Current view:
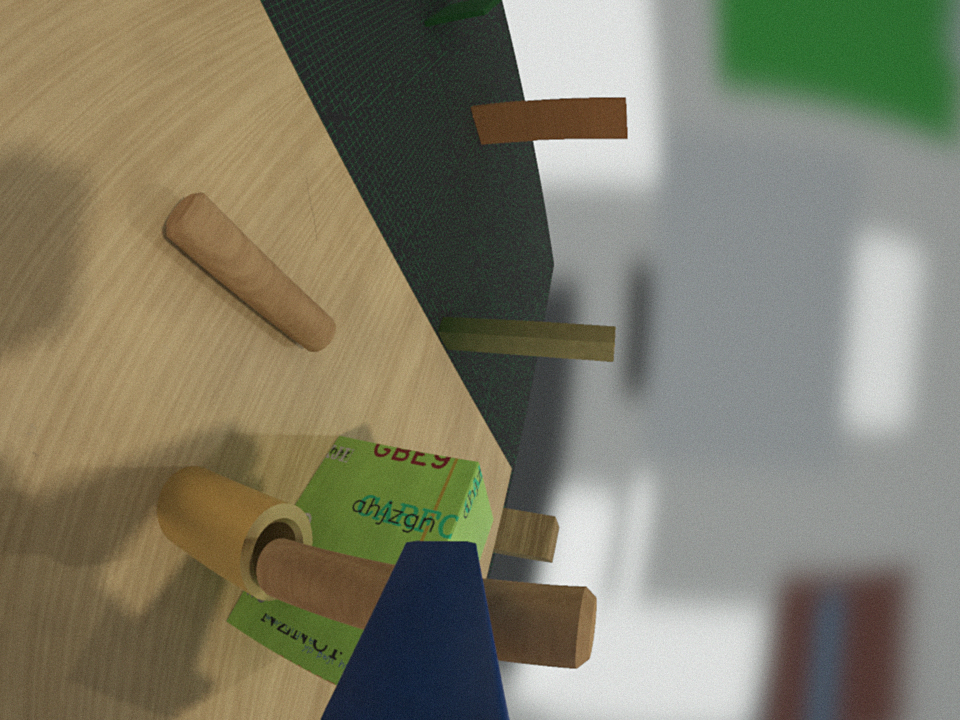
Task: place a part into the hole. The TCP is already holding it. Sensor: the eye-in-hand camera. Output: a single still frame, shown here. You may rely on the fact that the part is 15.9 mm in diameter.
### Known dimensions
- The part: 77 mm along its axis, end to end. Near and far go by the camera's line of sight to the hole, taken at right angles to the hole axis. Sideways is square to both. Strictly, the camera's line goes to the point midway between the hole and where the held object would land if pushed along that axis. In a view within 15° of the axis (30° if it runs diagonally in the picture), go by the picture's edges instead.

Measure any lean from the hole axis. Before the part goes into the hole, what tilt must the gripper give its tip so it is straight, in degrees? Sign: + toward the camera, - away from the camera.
+6°
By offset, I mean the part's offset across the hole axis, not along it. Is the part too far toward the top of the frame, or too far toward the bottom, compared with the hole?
Too far toward the bottom
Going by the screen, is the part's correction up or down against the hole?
The correction is up on the screen.
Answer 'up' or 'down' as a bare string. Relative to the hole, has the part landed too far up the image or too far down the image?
down
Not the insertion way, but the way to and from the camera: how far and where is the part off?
1.8 mm too close to the camera
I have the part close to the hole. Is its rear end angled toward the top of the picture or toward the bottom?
Top
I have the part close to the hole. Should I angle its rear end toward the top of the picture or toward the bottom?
Bottom
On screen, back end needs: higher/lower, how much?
Lower, 5°
